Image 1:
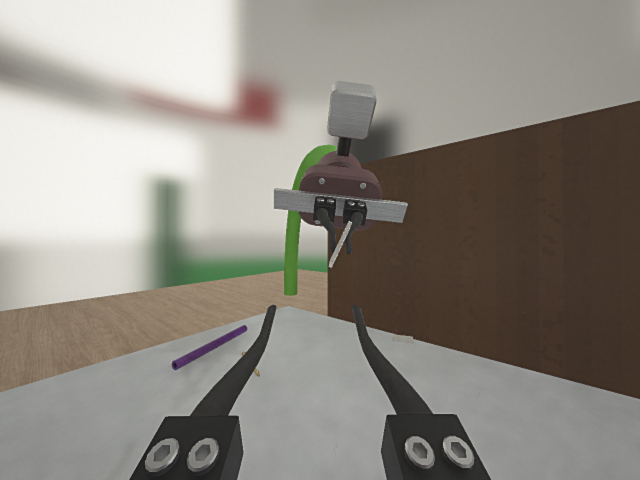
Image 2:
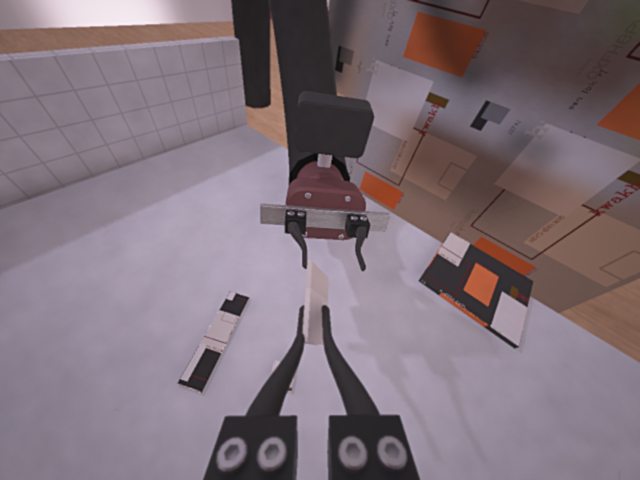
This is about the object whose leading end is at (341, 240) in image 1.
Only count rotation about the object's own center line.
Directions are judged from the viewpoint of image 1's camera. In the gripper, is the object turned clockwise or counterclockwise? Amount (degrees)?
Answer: 20° clockwise

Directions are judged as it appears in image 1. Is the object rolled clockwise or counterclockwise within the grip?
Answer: clockwise

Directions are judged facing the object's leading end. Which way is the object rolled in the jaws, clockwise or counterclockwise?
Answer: clockwise

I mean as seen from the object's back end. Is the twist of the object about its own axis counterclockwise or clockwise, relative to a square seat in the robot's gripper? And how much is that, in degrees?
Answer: 20° counterclockwise
